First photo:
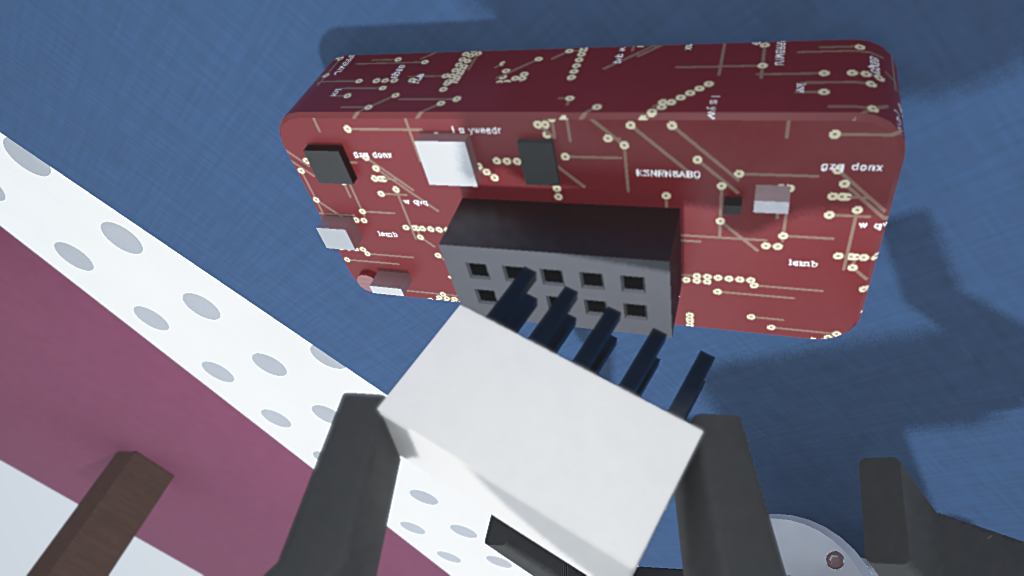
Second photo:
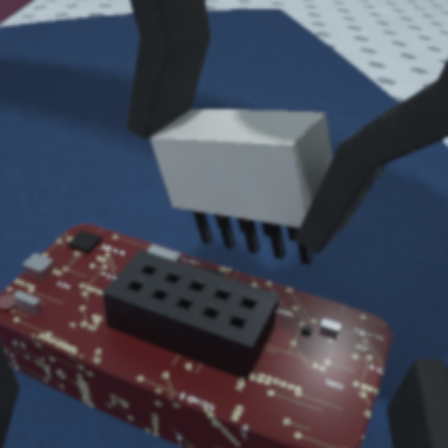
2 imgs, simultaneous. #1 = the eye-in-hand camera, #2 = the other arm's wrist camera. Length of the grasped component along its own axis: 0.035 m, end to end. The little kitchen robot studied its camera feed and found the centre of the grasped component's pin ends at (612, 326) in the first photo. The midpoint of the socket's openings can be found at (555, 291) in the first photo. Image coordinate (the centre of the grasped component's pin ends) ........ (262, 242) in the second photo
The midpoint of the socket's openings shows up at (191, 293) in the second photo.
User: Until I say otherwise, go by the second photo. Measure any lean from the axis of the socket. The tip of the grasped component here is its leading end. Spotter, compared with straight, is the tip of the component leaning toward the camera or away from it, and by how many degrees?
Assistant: Toward the camera, 4°
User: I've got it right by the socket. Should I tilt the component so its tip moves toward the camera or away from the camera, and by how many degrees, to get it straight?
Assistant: Tip away from the camera, 4°
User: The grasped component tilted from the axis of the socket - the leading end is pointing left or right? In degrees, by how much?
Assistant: right, 16°
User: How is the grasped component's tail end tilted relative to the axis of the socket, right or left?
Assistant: left
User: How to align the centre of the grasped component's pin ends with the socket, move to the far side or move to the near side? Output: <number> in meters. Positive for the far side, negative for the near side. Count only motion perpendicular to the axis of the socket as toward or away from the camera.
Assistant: -0.0050
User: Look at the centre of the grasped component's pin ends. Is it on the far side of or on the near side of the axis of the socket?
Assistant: far side
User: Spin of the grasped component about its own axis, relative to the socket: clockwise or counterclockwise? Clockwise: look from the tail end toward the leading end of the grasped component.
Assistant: clockwise
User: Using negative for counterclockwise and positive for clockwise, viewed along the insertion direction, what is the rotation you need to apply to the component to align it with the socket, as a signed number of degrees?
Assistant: -11°
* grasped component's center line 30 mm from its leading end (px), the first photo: (517, 475)
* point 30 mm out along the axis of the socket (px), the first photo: (512, 417)
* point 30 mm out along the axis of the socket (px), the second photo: (192, 205)
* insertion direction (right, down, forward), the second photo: [-0.01, 0.77, 0.64]
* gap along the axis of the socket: 0.0162 m
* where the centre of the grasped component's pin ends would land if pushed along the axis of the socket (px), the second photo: (257, 286)
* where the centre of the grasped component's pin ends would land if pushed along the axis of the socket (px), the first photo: (629, 257)
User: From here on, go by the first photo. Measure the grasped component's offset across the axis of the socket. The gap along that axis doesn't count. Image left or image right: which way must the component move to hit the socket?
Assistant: Image left
